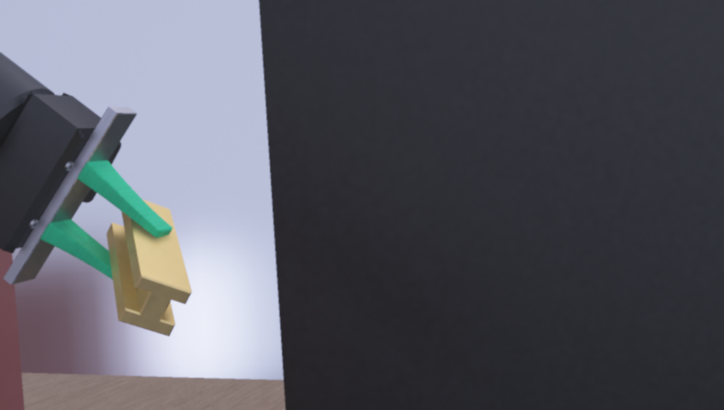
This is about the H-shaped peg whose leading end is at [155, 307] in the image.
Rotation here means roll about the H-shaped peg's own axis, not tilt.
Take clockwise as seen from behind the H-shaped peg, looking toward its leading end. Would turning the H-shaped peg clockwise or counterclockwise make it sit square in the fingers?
Counterclockwise

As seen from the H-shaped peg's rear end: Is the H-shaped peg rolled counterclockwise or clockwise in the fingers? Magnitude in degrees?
Clockwise, 6 degrees

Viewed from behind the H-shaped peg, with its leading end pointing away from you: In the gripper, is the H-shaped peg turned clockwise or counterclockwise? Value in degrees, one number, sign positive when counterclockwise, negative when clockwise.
-6

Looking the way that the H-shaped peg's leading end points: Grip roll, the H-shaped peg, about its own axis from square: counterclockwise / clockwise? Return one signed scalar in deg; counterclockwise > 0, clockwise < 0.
-6

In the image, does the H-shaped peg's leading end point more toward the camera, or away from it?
Toward
